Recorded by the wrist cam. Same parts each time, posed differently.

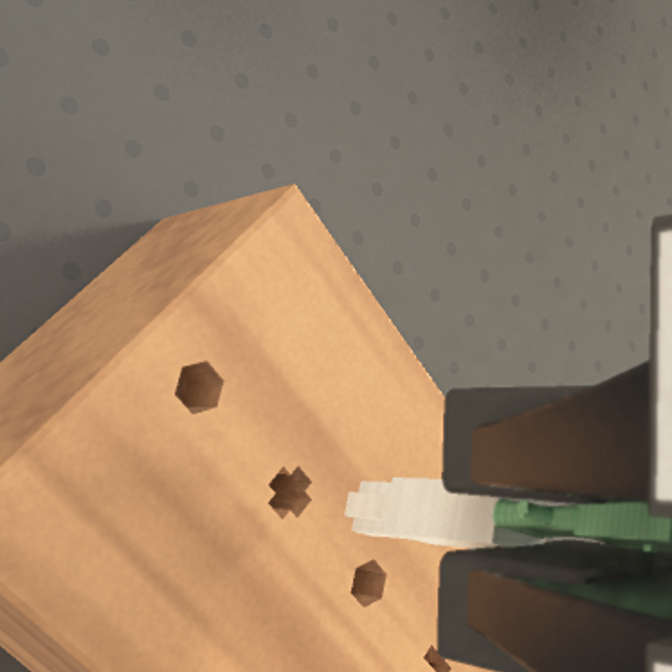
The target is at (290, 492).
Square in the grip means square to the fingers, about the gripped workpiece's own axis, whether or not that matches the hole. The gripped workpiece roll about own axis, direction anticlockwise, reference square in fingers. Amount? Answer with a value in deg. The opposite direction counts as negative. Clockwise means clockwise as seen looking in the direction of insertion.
-12
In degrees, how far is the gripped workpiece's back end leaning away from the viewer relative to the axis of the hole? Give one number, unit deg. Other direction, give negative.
+1
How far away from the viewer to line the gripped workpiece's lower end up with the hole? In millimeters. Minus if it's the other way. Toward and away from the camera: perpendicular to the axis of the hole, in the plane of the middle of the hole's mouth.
-2.2
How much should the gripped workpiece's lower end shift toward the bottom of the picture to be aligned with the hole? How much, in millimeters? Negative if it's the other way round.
-0.9
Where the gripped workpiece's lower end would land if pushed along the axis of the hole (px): (304, 501)

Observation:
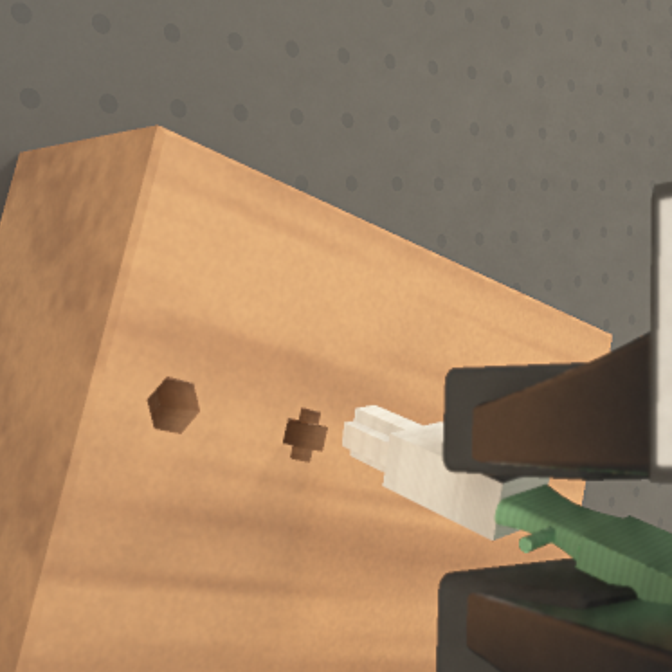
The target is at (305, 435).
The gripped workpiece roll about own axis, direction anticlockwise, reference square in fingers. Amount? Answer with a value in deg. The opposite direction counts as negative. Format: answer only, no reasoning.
+11
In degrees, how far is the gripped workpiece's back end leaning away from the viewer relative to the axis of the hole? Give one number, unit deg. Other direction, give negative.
+6
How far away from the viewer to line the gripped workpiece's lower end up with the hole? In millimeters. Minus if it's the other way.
-1.4
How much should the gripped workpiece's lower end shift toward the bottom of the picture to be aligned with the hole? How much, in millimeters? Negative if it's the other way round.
+1.6
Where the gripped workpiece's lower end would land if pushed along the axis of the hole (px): (318, 423)

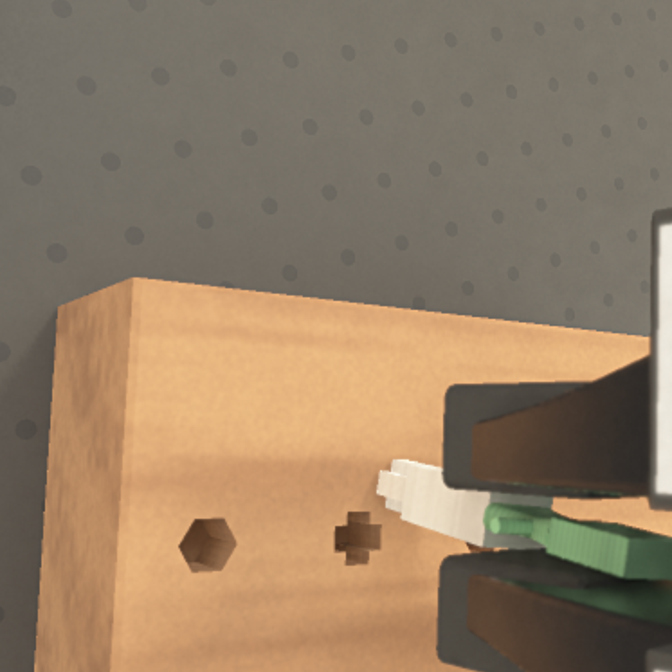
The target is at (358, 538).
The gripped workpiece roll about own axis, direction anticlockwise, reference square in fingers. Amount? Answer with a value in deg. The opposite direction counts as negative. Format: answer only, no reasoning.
-5
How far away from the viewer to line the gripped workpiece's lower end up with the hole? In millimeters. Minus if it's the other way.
-3.7
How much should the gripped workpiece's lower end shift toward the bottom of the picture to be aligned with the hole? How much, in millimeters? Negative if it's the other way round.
+6.6
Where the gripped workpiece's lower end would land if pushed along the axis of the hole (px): (396, 483)

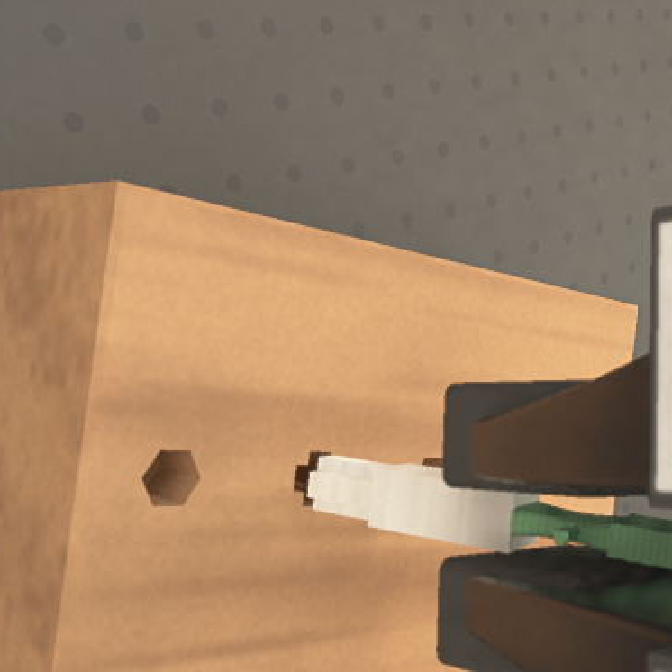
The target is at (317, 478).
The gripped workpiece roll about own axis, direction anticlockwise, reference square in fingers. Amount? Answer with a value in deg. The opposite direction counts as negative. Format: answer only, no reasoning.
+2
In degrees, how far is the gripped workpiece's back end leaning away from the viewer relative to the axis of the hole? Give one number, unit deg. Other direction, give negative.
+20
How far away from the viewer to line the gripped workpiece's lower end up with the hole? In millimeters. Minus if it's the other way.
+1.1
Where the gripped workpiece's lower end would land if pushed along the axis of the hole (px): (308, 478)

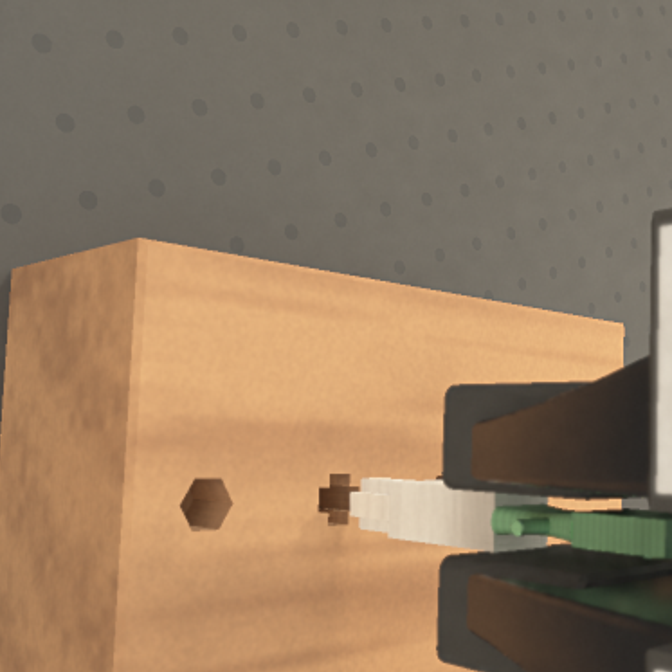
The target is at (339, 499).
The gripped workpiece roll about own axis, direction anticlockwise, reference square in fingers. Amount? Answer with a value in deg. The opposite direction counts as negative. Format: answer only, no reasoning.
0
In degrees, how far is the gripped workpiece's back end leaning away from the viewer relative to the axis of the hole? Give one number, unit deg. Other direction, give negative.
0
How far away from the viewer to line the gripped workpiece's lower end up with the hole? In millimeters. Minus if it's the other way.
+0.1
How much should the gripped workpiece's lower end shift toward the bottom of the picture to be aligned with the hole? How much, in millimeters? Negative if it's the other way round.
0.0
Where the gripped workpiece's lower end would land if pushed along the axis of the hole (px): (338, 499)

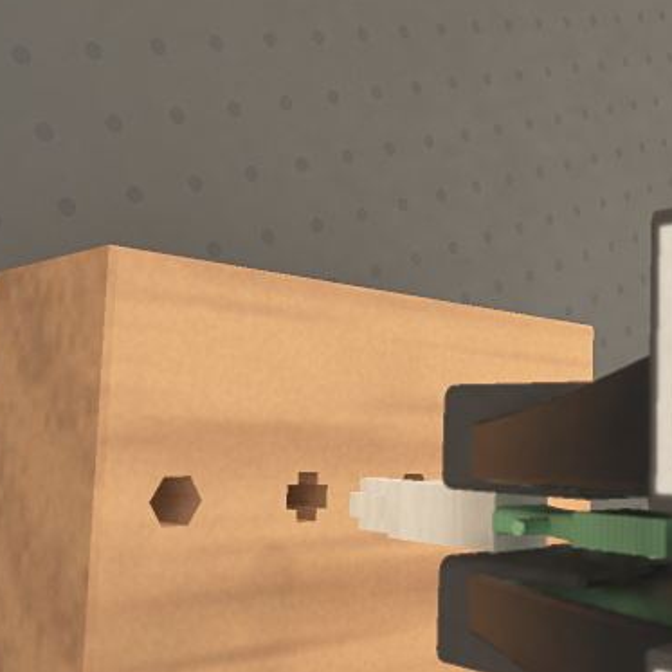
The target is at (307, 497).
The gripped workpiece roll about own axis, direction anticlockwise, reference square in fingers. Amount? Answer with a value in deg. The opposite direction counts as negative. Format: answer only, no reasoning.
0
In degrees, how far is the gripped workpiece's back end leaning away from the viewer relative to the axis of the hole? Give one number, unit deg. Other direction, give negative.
0
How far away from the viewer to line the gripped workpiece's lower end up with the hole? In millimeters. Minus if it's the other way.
0.0
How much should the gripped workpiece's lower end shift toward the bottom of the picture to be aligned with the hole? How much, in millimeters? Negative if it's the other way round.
0.0
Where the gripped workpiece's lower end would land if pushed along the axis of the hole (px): (307, 497)

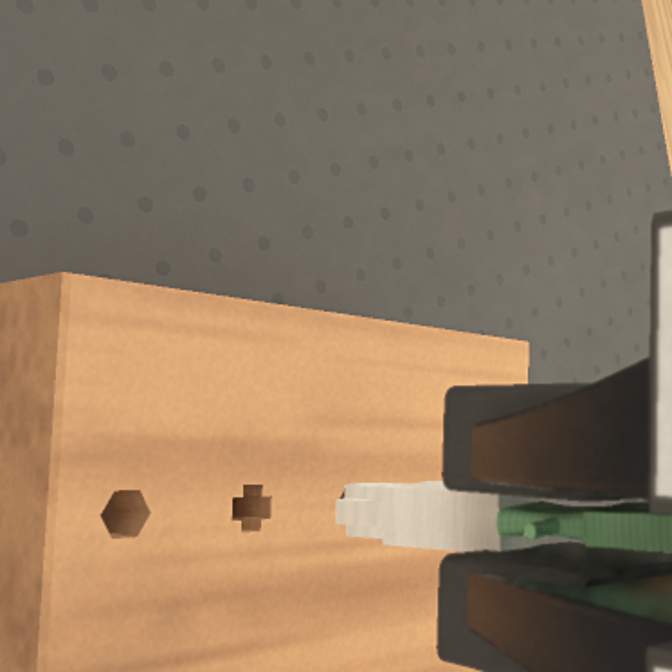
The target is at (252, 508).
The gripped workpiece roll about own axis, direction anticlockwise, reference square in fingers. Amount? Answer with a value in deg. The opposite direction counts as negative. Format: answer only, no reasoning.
+4
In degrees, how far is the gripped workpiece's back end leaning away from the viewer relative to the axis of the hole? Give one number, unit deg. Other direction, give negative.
+3
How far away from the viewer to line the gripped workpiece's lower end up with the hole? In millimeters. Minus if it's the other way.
+2.8
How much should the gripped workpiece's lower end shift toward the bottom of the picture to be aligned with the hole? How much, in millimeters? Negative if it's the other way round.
+1.2
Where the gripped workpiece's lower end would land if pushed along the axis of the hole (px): (235, 496)

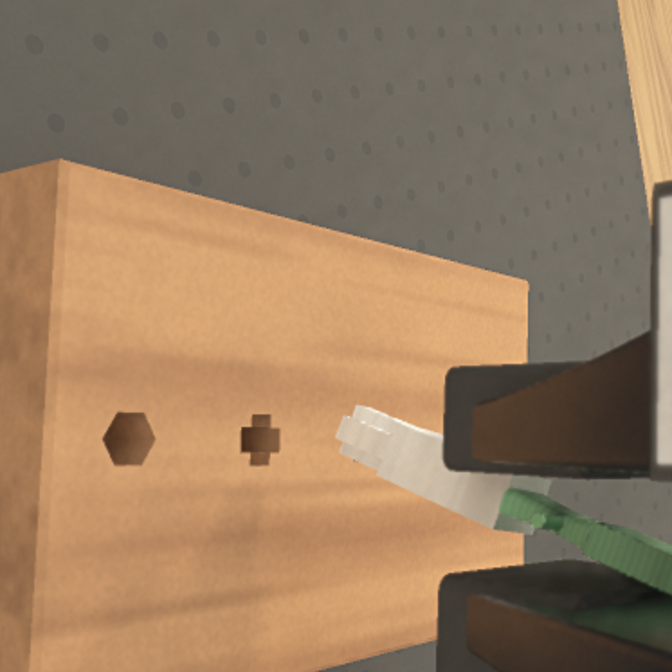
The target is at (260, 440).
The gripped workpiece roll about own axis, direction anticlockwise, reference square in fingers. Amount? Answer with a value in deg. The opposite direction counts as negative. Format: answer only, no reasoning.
-8
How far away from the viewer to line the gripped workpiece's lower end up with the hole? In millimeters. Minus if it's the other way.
-2.3
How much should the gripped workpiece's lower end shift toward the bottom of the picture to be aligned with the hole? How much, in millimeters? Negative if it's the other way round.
+1.4
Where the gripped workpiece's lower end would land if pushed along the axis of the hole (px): (276, 428)
